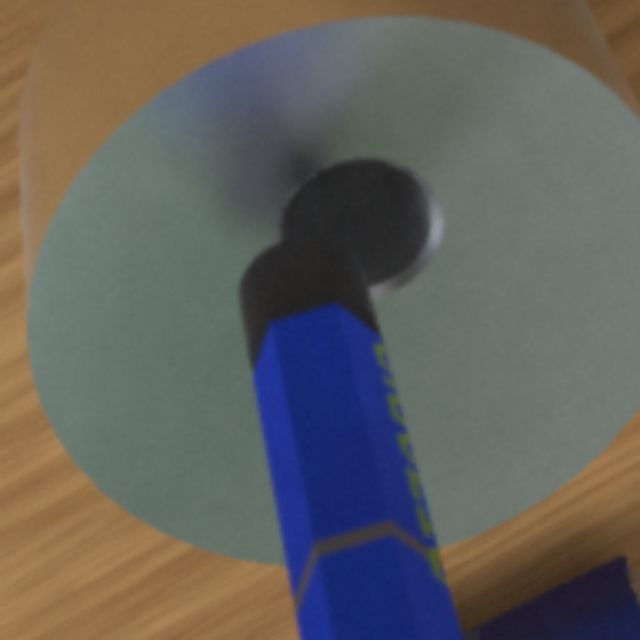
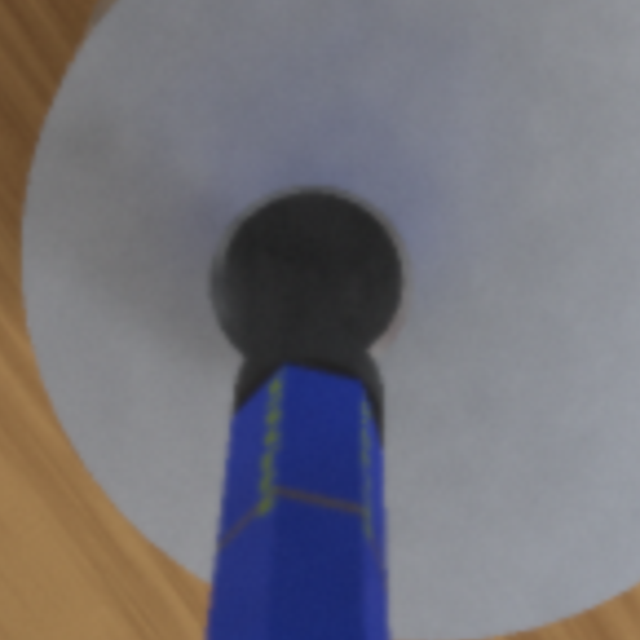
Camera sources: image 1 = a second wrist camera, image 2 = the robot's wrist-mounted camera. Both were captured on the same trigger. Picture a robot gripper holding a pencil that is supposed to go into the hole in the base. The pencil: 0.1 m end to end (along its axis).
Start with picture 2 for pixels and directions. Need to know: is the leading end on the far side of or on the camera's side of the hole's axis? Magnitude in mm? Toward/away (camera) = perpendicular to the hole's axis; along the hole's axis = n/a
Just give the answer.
far side, 5.9 mm

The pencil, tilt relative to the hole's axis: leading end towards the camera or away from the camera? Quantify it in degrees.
0°
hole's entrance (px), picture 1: (358,231)
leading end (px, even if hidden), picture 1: (300,282)
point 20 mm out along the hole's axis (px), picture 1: (397,377)
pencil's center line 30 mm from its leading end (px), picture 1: (356,532)
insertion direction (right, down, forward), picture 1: [-0.18, -0.44, 0.88]
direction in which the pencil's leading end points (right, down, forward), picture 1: [-0.18, -0.44, 0.88]
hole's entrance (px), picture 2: (311,284)
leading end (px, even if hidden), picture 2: (309,391)
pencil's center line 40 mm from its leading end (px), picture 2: (300,599)
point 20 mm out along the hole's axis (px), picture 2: (308,365)
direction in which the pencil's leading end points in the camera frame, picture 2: [0.02, -0.33, 0.94]
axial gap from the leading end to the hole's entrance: 7.1 mm
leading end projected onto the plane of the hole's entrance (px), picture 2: (310,362)
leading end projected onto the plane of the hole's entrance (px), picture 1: (289,233)

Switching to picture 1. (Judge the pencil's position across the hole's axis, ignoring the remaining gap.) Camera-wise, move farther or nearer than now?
Farther
